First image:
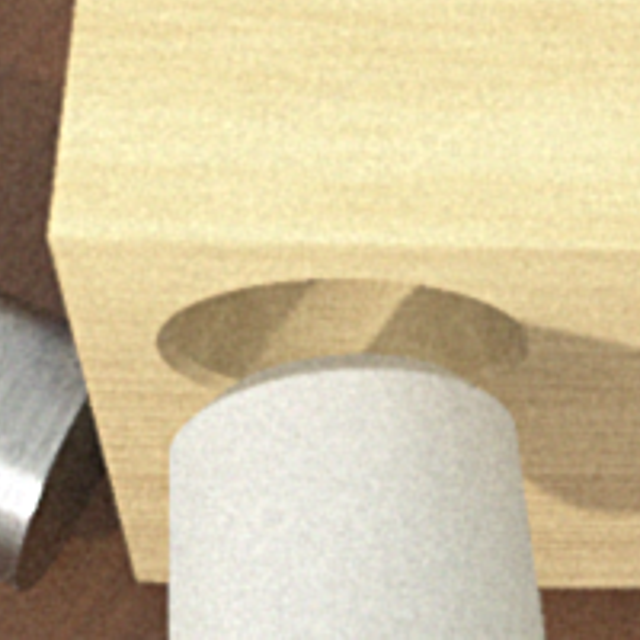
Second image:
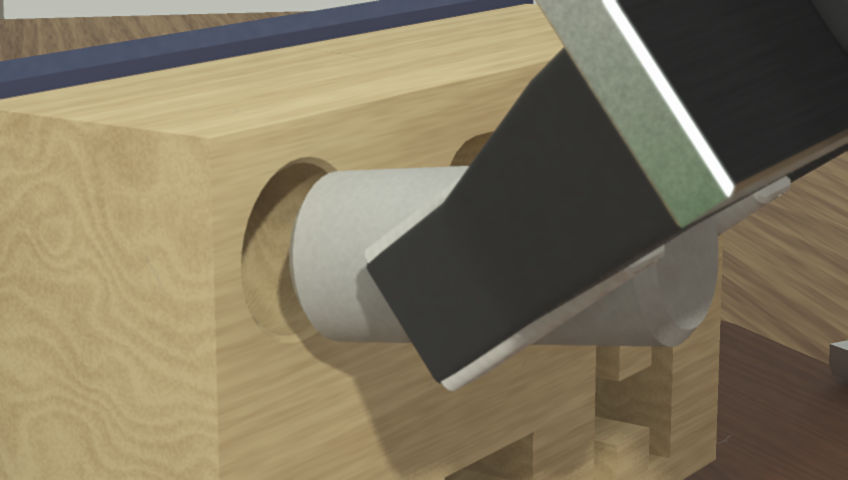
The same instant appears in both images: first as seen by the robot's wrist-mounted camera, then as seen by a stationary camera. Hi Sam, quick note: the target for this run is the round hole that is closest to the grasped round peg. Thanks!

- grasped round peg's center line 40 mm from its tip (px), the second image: [610, 253]
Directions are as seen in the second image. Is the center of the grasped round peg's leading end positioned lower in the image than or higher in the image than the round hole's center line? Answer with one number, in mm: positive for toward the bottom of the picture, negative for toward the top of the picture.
0.2
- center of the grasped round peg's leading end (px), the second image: [329, 256]
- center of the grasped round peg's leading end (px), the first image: [342, 420]
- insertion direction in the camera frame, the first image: [0.00, -0.82, 0.58]
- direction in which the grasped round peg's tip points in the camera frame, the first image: [-0.08, -0.73, 0.67]
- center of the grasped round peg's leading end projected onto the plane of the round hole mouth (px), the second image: [301, 251]
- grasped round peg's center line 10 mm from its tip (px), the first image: [352, 578]
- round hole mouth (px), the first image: [343, 349]
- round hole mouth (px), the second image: [301, 250]
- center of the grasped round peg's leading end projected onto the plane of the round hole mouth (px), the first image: [342, 350]
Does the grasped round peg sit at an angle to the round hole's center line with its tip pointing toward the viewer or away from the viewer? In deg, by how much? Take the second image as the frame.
toward, 2 degrees
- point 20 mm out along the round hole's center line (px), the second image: [428, 271]
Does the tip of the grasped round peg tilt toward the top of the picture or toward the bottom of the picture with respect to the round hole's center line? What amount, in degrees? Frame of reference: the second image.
down, 9 degrees
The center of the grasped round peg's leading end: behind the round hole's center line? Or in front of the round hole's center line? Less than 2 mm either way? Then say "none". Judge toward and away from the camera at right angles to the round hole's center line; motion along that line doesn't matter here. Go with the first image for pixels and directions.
none
